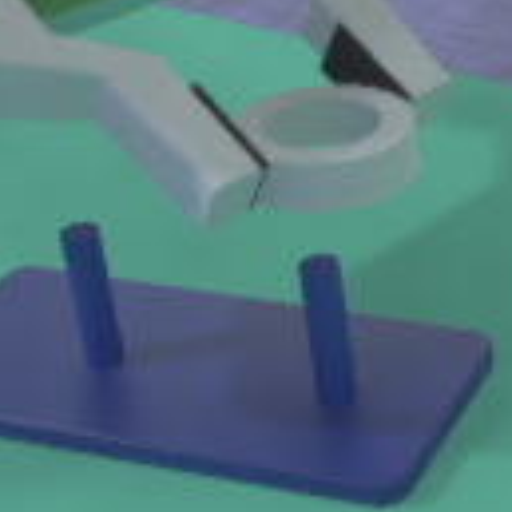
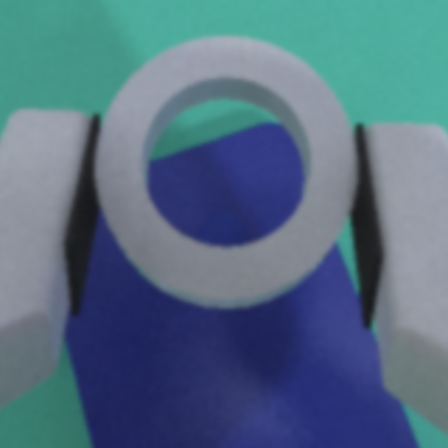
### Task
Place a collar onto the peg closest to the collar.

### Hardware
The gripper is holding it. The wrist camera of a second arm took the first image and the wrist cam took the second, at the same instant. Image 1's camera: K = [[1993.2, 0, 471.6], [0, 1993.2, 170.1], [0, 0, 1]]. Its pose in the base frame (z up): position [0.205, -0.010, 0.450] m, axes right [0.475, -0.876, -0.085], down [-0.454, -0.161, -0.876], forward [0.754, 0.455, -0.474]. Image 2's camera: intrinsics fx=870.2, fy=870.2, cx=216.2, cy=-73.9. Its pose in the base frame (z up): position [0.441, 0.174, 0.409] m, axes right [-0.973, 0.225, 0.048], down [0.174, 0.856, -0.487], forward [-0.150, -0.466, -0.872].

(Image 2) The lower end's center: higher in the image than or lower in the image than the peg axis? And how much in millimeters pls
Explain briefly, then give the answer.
Lower end at (225, 176), peg at (222, 238)
Gap along the axis ≈ 18.1 mm
Pushed straight on, it lands at (218, 207)
Its miss has a component of 31.2 px up in the image
Scale that way ≈ 7.63 px/mm
Offset = 31.2 / 7.63 = 4.1 mm
So: higher, 4.1 mm
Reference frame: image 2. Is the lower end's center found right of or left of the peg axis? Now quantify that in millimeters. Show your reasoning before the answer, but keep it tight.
Lower end at (225, 176), peg at (222, 238)
Gap along the axis ≈ 18.1 mm
Pushed straight on, it lands at (218, 207)
Its miss has a component of 4.6 px left
Scale that way ≈ 7.33 px/mm
Offset = 4.6 / 7.33 = 0.6 mm
So: left, 0.6 mm
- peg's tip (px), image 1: (318, 264)
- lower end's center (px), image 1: (325, 171)
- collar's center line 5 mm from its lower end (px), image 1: (323, 142)
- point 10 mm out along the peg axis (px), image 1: (311, 210)
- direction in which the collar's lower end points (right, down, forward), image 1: [0.05, 0.89, 0.44]
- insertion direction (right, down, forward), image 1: [0.08, 0.88, 0.47]
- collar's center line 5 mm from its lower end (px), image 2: (226, 165)
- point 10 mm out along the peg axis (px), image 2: (227, 224)
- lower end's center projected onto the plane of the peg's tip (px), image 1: (339, 270)
